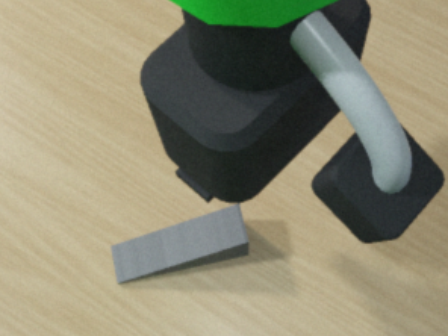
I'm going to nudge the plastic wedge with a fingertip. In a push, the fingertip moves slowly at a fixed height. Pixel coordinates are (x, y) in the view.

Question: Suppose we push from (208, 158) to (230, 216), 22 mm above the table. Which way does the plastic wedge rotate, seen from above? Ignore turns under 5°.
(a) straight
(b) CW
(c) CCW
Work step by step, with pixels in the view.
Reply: In the view, it goes mostly down.
The center of mass is at (196, 243). Projected to the push's height, it's at (194, 237).
The push's line passes right of the center of mass.
Pushing down, right of the center of mass, turns it clockwise.
Answer: b
